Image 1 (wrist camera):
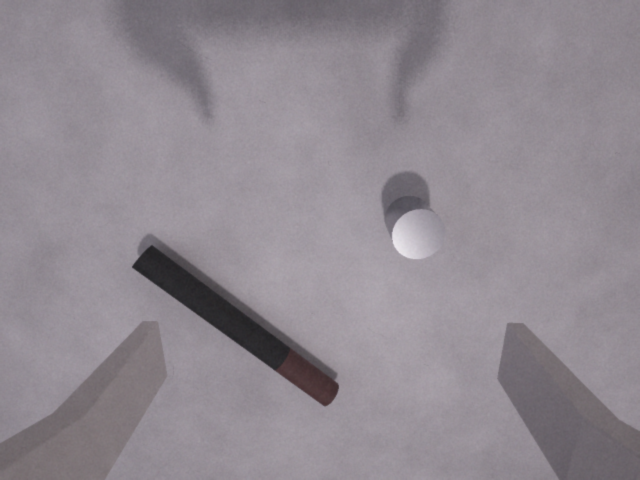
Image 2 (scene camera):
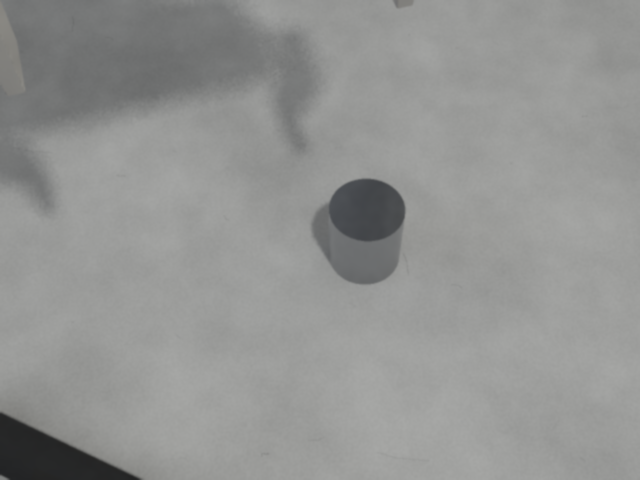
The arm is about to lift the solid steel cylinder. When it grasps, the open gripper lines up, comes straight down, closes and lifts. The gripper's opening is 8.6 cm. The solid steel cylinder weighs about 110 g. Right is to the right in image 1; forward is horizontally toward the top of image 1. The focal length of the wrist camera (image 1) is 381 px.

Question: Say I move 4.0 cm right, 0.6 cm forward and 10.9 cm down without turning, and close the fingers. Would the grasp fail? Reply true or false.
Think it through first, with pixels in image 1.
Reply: Open fingertips: (325, 213) and (493, 213)
Their height above the table: 1.1 cm
Way in: clear.
The fingers overlap it by 1.7 cm from their tips.
Width at the pads: 2.4 cm
Once gripped, the pads press on it head-on.
Weight: about 110 g
Center of mass: (412, 225), 0.6 cm horizontally from the middle of where it's gripped
The pads can hold that.
Answer: false

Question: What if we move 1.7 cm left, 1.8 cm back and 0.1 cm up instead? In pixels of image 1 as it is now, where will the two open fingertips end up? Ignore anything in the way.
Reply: (107, 407) and (426, 411)
